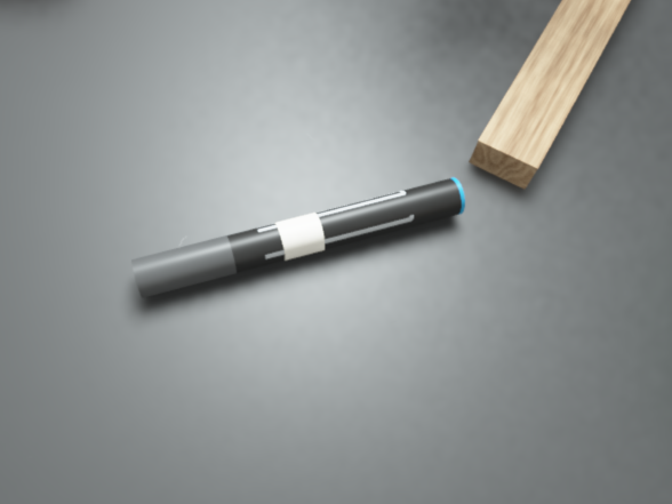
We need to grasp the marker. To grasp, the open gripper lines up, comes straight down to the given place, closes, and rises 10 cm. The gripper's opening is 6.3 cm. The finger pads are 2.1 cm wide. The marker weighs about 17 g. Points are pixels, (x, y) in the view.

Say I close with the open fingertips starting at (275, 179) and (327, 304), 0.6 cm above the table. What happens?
It's held firmly, and lifts cleanly.
